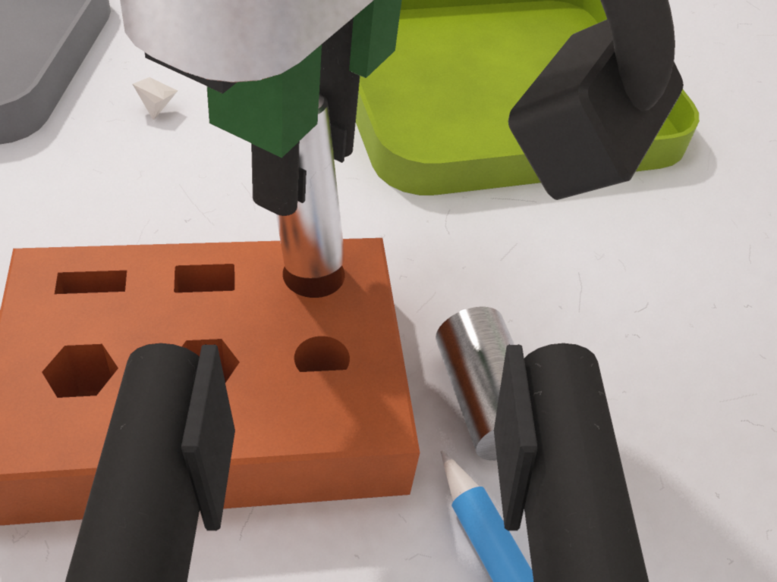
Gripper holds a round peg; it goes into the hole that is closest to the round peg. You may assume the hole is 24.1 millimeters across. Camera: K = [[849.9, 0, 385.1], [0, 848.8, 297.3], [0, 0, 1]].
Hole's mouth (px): [313, 274]
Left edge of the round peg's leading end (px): [287, 263]
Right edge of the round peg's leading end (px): [342, 259]
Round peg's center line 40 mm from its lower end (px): [302, 170]
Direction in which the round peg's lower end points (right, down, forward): [0.06, 0.77, 0.63]
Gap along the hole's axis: 7.3 mm
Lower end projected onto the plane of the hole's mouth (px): [314, 274]
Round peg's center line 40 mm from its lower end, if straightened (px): [317, 182]

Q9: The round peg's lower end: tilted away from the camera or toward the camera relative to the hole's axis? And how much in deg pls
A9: Toward, 11 degrees

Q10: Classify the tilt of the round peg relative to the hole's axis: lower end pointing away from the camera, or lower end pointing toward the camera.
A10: Toward

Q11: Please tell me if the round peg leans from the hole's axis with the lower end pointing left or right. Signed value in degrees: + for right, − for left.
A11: 8

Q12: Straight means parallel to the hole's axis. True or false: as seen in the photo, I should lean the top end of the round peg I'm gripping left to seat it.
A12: False
